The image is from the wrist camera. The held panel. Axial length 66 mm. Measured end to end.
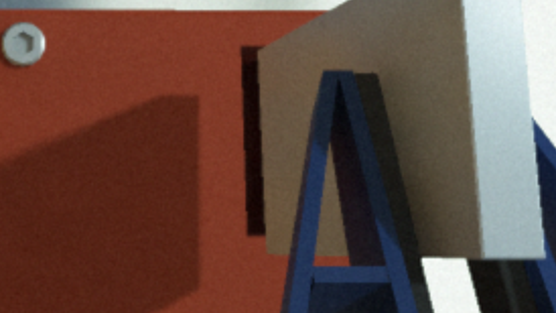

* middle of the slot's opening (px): (265, 139)
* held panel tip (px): (281, 150)
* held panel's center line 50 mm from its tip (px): (427, 113)
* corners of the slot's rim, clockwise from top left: (240, 45), (283, 45), (291, 236), (246, 236)
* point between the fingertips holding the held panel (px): (402, 93)
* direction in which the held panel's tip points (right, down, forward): [-0.09, 0.24, 0.97]

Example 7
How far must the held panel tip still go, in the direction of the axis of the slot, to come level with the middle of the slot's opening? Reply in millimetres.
Hard to tell from nearly end-on: roughly 11 to 32 mm. A side view would help.
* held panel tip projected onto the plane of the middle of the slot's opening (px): (253, 155)
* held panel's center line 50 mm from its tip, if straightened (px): (400, 131)

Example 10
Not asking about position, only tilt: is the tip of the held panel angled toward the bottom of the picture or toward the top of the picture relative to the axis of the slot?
down

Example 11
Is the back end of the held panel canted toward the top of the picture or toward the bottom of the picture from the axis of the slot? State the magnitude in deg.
up, 2°

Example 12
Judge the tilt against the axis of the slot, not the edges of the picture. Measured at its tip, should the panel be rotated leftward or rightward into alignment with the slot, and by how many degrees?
Rightward, 3°

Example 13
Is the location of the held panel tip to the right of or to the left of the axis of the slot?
left

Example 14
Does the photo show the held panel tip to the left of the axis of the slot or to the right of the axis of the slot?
left

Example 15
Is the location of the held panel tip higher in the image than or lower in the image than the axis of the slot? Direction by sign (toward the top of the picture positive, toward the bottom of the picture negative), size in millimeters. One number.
-2.2
